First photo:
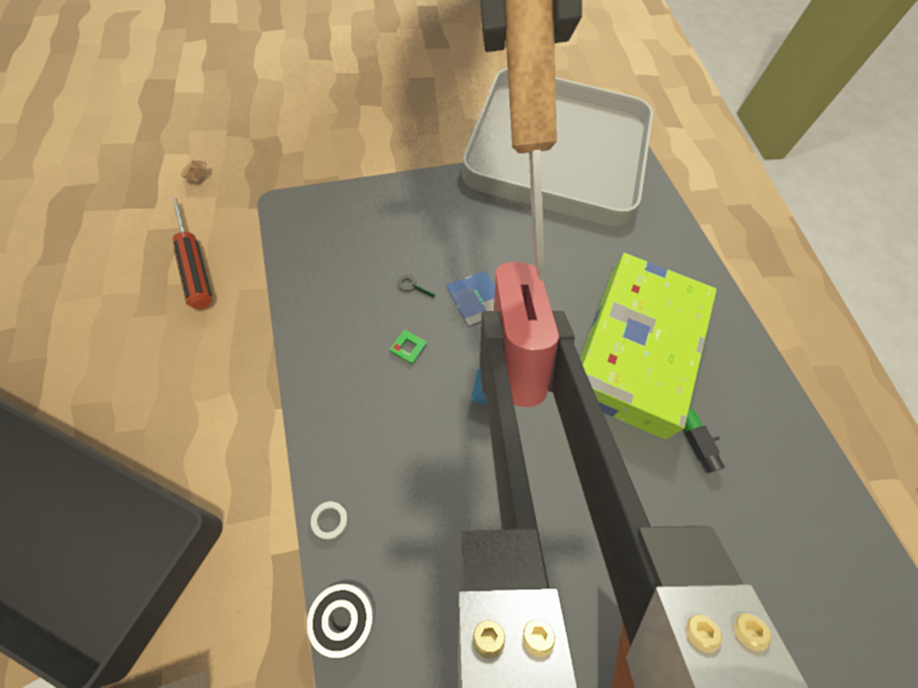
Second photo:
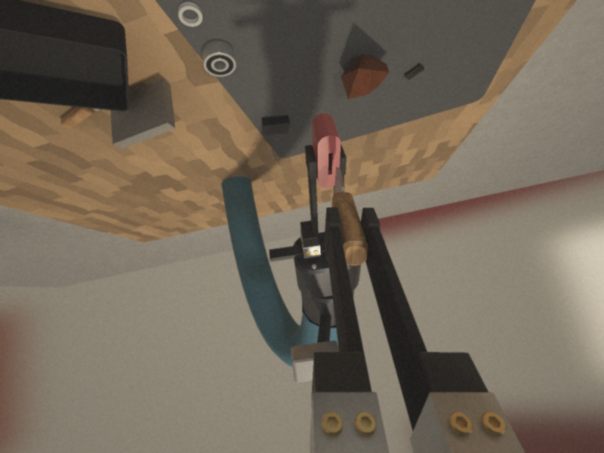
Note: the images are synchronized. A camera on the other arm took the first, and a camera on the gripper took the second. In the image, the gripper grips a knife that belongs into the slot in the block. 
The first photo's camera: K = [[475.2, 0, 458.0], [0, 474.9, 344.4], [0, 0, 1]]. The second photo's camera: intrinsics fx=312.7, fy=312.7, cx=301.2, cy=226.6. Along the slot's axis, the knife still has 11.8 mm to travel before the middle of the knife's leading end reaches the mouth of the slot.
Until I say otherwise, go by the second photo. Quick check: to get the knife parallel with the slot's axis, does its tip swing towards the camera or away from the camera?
Towards

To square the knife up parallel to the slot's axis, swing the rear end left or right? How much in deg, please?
Right, 1°

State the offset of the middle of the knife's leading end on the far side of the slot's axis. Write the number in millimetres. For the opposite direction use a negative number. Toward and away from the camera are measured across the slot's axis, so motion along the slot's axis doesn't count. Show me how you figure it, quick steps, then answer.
The second photo: tip at [336, 176], slot at [330, 164]
The first photo: tip at [539, 275], slot at [528, 301]
Let g be the gap along the axis, d the offset away from the second photo's camera, and s the offset to the right in the second photo
s ≈ 1.5 mm
In the second photo it looks 10.1 mm out along the axis: 0.7 g + 0.72 d = 10.1
In the first photo it looks 8.7 mm out along the axis: 0.82 g - 0.52 d + 0.24 s = 8.7
Solving: g = 11.8 mm, d = 2.6 mm
=> 2.6

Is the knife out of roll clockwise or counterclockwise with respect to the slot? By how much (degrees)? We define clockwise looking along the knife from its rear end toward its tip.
Clockwise, 6°
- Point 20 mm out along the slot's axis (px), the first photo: [535, 250]
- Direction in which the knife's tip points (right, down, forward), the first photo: [0.10, 0.94, 0.33]
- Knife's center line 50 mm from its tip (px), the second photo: [344, 210]
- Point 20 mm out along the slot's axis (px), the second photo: [335, 183]
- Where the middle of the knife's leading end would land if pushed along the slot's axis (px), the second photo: [332, 166]
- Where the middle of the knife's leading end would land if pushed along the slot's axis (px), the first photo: [535, 305]

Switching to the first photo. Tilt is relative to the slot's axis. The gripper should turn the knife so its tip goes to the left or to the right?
So the tip goes to the left.

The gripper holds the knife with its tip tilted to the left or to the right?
The tip is tilted to the right.
